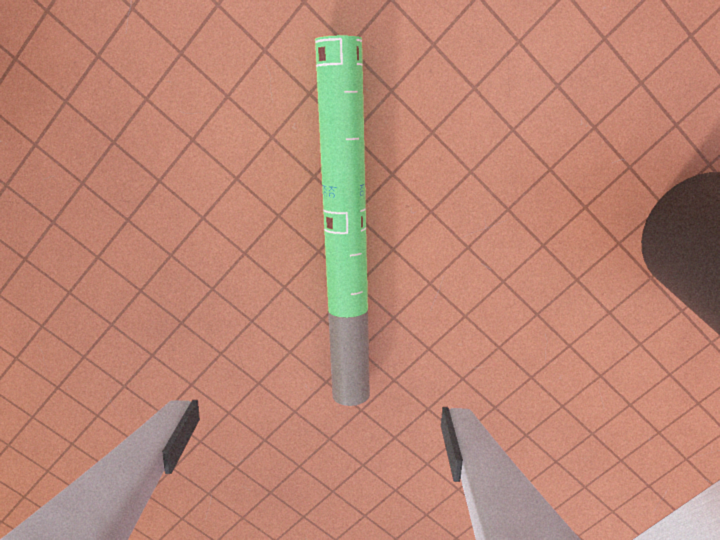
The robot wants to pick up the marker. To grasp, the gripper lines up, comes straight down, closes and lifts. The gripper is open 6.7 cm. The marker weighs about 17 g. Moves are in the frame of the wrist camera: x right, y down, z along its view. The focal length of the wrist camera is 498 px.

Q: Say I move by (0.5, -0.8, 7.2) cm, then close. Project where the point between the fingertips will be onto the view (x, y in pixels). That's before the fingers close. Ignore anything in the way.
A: (344, 344)

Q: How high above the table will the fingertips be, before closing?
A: 0.5 cm

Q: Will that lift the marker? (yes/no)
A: yes

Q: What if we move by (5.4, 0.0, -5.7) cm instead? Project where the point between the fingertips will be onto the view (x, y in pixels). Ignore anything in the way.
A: (625, 513)

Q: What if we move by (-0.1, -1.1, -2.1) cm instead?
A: (309, 391)

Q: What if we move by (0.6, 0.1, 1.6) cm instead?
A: (344, 400)

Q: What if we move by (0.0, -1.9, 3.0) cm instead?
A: (327, 329)

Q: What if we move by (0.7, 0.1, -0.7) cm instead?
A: (343, 424)

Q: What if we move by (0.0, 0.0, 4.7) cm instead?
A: (330, 376)

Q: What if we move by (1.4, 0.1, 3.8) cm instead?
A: (368, 385)
